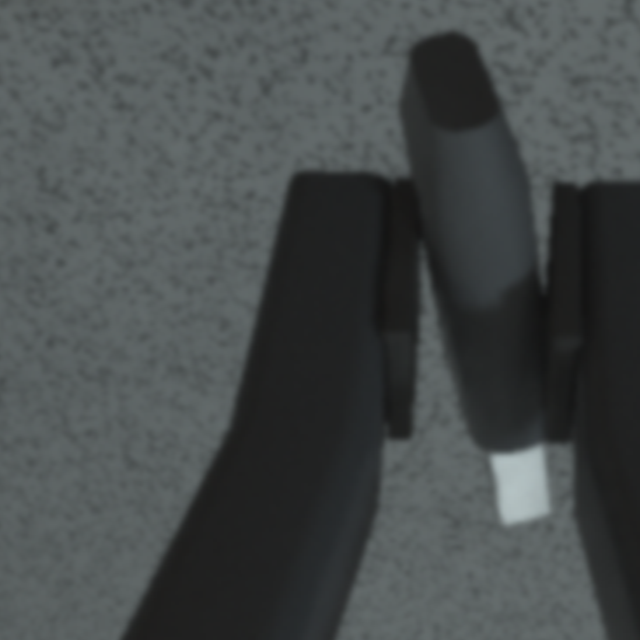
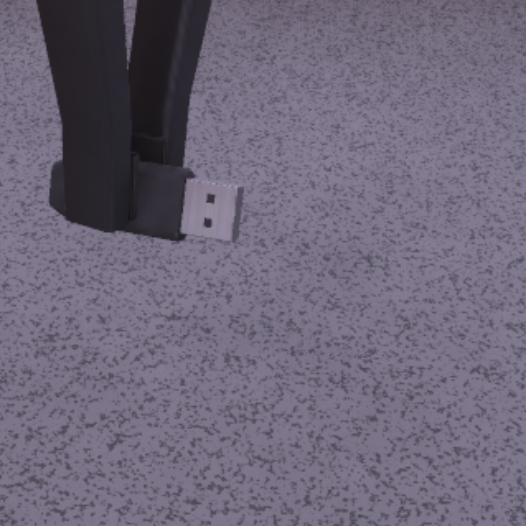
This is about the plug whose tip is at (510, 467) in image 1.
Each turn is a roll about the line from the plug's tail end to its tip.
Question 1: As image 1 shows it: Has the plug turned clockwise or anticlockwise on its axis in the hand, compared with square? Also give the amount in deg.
Anticlockwise, 15°
